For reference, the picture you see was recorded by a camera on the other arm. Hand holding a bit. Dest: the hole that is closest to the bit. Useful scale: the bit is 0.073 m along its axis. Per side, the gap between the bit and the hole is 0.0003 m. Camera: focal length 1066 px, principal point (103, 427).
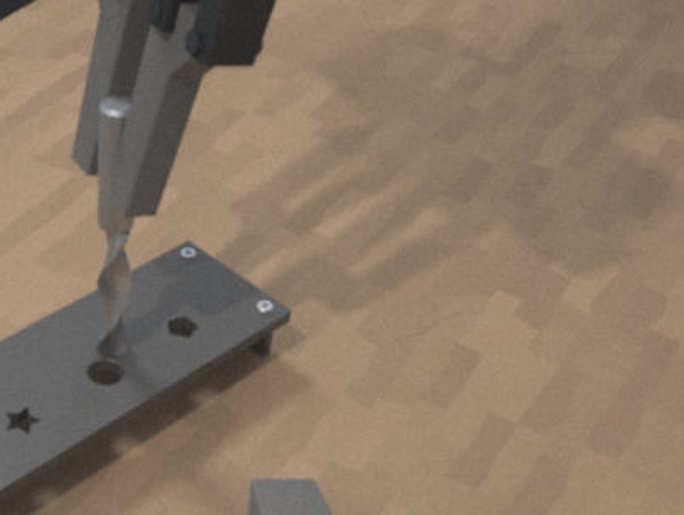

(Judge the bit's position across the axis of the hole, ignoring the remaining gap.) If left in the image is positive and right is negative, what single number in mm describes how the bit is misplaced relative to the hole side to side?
-1.6 mm
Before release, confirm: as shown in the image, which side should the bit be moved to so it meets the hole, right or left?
Left
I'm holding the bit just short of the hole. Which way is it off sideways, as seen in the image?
Right.
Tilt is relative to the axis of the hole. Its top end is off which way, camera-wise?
Away from the camera.
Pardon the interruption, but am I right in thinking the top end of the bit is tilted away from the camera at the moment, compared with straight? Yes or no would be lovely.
Yes
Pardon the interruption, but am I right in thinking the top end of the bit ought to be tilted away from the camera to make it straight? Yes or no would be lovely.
No
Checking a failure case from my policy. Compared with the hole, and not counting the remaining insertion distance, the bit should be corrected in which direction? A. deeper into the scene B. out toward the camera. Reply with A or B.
B
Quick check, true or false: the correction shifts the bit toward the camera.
True
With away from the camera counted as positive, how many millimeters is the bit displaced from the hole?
8.0 mm
